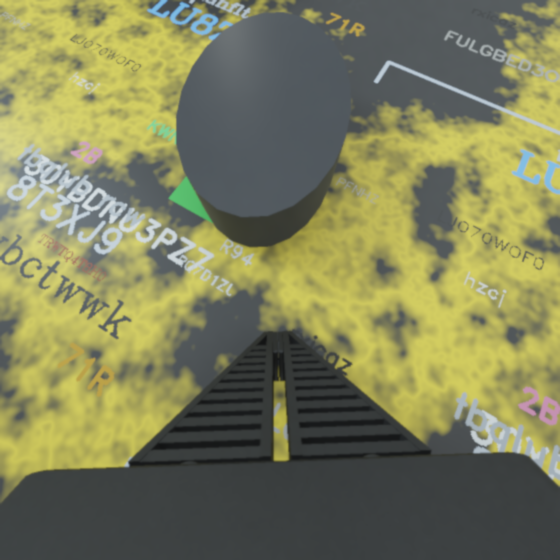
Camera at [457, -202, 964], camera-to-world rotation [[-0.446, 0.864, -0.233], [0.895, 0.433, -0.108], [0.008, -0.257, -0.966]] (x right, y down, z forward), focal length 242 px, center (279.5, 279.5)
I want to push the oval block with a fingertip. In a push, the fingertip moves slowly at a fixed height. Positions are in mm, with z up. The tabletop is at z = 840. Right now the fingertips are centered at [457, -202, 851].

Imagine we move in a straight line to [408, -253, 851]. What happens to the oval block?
It slides, and turns clockwise by about 10° (seen from above).
